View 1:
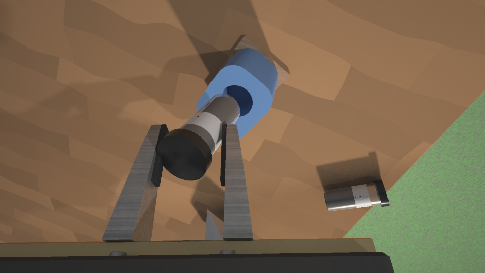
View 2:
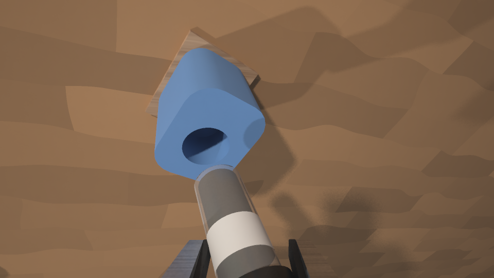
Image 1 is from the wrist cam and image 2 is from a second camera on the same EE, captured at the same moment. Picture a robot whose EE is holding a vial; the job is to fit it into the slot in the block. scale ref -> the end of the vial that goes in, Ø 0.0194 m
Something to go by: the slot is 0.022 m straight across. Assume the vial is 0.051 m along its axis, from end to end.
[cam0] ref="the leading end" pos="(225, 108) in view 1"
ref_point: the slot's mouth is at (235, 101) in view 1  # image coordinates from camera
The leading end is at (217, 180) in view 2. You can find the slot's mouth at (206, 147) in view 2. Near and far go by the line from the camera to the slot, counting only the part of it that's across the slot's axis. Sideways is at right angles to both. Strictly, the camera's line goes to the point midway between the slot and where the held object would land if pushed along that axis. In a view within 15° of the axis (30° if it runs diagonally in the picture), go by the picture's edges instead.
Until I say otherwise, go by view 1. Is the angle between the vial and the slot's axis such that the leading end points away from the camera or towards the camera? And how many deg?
4° towards
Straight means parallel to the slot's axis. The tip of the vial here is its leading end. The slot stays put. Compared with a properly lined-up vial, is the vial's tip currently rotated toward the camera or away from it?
The tip is rotated 4° toward the camera.
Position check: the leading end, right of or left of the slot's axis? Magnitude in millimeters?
4 mm left
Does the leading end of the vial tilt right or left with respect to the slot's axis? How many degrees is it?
5° right
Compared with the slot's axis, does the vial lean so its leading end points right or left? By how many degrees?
5° right
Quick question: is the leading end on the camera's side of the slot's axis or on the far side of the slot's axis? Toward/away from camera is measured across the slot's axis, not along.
Camera's side
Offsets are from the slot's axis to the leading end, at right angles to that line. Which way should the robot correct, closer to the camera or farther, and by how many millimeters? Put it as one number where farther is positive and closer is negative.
+2 mm
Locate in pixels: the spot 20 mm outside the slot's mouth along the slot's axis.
(228, 115)
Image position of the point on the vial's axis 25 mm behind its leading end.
(206, 129)
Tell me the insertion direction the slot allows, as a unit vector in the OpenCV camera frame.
[0.20, -0.51, 0.84]
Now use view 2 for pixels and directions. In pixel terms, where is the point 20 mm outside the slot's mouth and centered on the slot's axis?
(211, 178)
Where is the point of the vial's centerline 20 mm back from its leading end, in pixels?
(230, 219)
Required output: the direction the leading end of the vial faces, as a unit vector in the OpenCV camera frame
[-0.33, -0.57, 0.76]
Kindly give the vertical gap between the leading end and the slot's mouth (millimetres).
19
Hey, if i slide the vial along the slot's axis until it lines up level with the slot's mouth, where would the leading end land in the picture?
(212, 152)
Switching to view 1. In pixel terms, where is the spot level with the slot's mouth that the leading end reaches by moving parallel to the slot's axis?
(232, 96)
